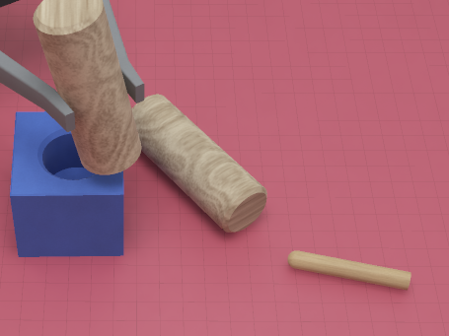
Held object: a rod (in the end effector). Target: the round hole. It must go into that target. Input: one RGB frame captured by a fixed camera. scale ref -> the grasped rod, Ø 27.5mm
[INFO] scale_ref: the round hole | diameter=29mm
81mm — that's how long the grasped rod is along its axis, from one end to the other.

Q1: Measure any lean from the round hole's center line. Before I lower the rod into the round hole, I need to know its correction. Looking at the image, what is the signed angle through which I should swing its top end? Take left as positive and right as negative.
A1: -12°
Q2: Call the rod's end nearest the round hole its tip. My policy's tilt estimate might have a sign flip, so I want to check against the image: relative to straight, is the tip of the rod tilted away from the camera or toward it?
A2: The tip is tilted toward the camera.
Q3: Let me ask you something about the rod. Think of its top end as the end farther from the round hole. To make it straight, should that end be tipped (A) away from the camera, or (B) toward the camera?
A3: B
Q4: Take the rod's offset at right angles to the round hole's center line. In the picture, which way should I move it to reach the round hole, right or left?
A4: left
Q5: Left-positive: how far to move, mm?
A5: 17 mm
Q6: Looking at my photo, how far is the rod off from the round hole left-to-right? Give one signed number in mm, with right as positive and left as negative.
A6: +17 mm
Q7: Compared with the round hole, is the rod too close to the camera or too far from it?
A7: Too close
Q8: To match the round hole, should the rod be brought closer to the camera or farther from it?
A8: Farther
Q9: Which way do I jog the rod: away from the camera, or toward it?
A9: away
